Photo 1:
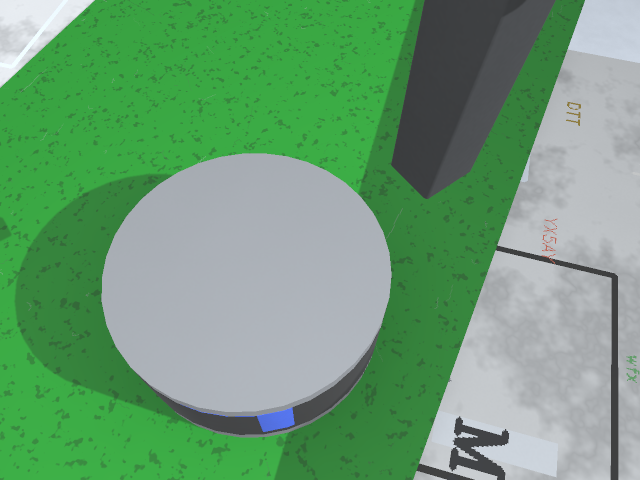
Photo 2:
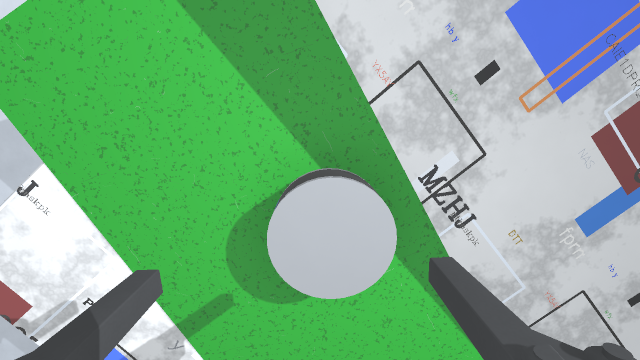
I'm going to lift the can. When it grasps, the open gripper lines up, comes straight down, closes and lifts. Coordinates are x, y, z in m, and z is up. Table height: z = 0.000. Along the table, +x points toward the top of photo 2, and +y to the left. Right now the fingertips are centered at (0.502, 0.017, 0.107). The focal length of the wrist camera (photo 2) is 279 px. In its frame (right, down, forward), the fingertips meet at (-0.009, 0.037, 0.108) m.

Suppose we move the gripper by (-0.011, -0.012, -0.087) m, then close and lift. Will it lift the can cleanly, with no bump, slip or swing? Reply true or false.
true

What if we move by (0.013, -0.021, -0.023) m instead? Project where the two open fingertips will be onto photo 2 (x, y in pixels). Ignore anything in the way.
(231, 225) and (456, 216)

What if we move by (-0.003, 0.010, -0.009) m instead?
(150, 274) and (396, 263)
